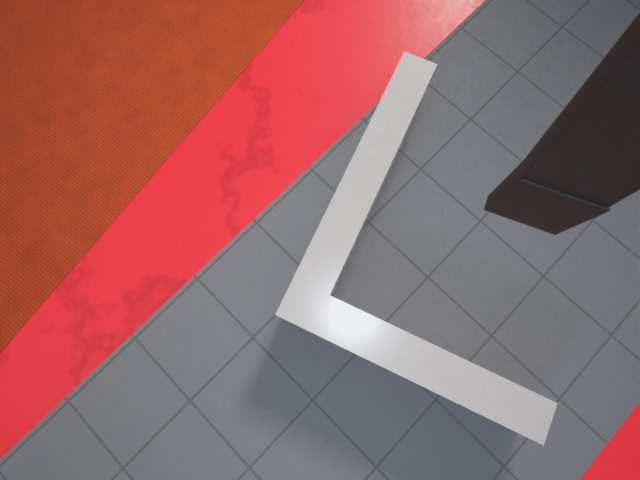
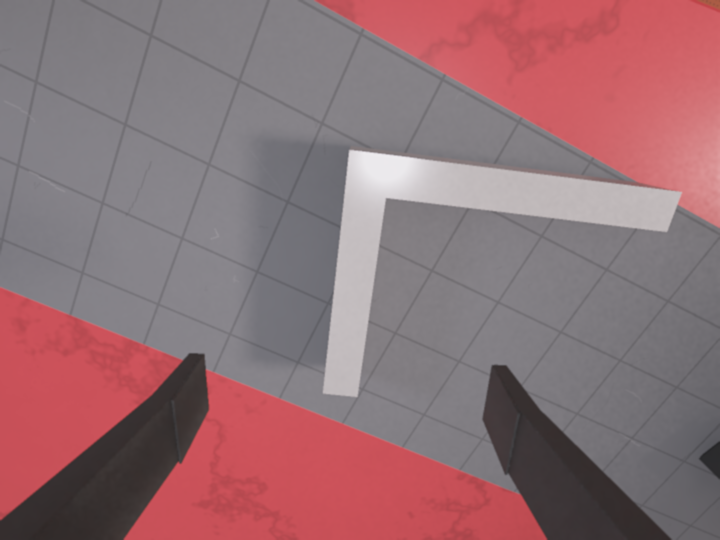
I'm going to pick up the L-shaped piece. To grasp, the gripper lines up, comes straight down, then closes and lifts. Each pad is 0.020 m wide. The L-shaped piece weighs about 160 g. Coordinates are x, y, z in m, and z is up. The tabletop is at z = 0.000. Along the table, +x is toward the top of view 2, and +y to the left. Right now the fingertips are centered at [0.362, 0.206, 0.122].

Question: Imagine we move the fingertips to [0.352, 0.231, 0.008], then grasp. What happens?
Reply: It's held firmly, and lifts cleanly.

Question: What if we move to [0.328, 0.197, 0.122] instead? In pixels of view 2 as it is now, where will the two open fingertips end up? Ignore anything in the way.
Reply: [244, 468] and [500, 477]

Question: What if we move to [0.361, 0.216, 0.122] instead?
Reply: [174, 385] and [453, 395]

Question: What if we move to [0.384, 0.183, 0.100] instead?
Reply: [288, 290] and [540, 300]

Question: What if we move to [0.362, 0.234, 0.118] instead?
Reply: [121, 375] and [394, 385]
